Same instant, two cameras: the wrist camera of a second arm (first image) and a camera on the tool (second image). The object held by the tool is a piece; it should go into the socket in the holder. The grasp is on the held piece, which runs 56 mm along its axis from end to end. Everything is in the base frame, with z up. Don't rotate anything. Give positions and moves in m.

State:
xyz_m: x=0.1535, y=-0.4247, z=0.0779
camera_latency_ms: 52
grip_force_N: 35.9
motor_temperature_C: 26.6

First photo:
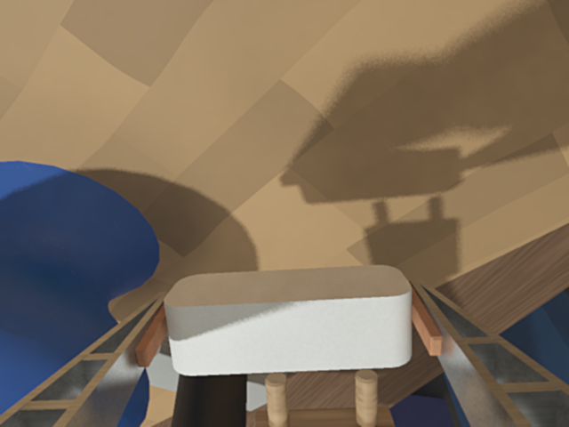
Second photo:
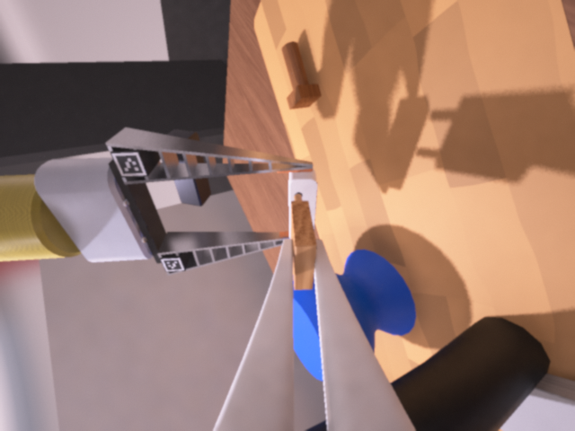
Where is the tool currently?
x=0.1535, y=-0.4247, z=0.0779
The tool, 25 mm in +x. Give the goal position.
x=0.1785, y=-0.4247, z=0.0779
